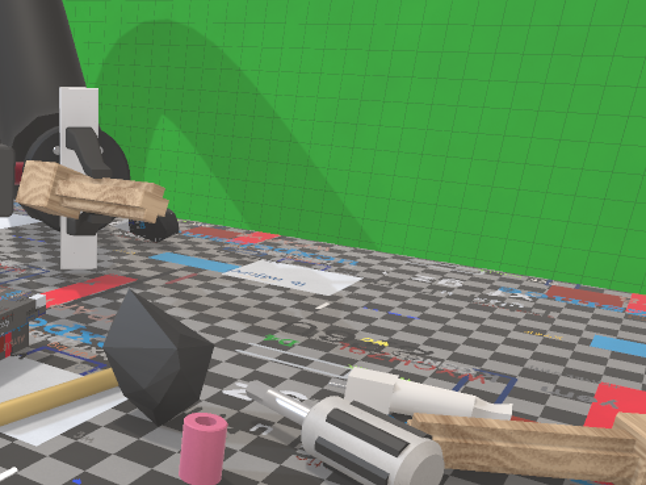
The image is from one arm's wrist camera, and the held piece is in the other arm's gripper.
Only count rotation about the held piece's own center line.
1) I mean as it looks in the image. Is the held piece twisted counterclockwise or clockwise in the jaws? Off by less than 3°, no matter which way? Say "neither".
clockwise
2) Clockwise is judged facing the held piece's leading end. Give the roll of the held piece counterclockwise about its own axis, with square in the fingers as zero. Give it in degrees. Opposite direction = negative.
-20
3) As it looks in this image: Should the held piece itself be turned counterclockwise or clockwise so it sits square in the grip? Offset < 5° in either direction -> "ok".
counterclockwise
